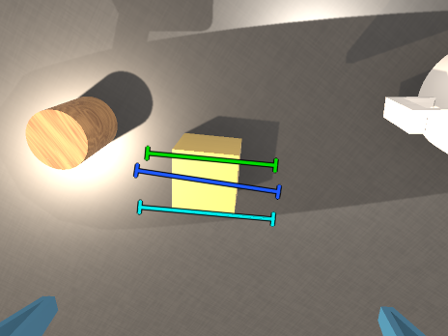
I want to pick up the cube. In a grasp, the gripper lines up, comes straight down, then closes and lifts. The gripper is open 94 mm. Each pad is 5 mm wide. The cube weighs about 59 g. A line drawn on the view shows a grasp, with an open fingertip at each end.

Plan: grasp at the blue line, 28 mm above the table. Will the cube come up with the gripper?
Yes.
